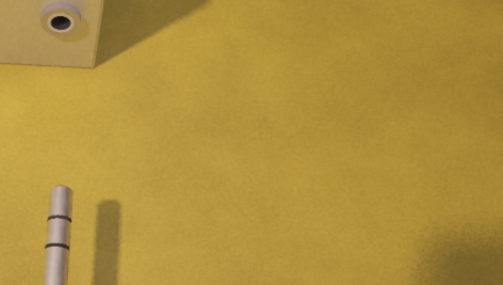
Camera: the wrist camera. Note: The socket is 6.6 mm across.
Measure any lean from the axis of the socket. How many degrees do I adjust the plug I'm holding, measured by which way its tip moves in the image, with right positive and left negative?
-2°

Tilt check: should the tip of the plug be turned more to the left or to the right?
left

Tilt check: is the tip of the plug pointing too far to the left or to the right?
right

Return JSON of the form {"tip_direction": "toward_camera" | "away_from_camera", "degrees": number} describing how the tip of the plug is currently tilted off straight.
{"tip_direction": "toward_camera", "degrees": 3}

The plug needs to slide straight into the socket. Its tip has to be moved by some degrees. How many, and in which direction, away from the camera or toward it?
3 degrees, away from the camera.

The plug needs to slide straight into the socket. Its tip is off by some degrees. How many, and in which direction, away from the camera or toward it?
3 degrees, toward the camera.

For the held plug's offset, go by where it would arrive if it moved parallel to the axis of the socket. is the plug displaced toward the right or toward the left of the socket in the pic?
toward the right

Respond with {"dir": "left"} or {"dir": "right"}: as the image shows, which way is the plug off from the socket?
{"dir": "right"}
